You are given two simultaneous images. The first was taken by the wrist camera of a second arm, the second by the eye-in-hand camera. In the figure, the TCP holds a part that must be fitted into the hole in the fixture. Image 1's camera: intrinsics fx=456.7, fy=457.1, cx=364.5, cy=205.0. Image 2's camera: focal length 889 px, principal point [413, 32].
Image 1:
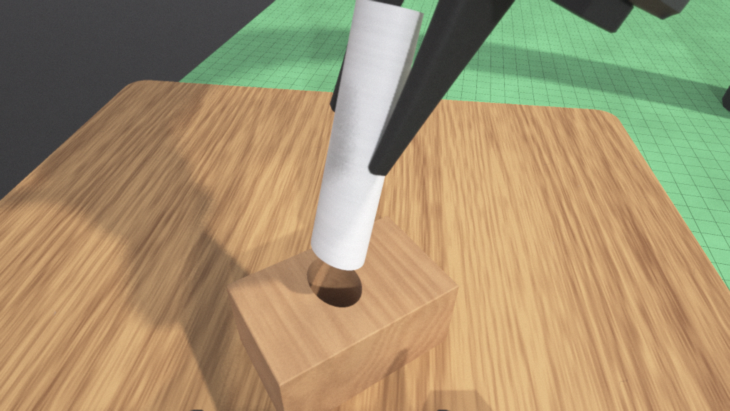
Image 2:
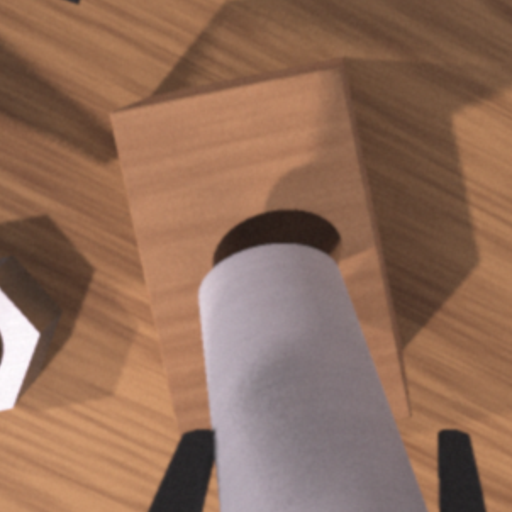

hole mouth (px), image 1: [334, 281]
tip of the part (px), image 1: [337, 250]
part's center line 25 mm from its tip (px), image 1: [350, 189]
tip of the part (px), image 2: [271, 287]
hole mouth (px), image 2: [278, 255]
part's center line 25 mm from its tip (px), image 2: [291, 371]
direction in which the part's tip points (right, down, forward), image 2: [-0.28, -0.31, 0.91]
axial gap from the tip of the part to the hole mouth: 17.0 mm
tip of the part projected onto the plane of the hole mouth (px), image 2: [278, 263]
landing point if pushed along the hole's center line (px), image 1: [338, 279]
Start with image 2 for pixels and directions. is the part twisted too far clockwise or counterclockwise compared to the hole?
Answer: clockwise
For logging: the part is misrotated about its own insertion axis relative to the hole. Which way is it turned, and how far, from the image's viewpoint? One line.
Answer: clockwise 11 degrees
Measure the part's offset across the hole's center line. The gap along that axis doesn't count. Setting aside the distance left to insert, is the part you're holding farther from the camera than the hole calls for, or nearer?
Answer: Farther
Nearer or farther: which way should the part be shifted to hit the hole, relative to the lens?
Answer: Nearer
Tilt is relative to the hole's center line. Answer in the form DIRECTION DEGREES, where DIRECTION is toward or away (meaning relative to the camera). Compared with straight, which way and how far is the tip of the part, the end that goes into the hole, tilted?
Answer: toward 13
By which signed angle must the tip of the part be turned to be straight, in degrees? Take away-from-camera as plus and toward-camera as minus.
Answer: +13°
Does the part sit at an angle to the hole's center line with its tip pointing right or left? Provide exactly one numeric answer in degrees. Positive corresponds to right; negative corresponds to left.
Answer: -17
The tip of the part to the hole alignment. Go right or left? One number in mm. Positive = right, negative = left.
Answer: -0.7
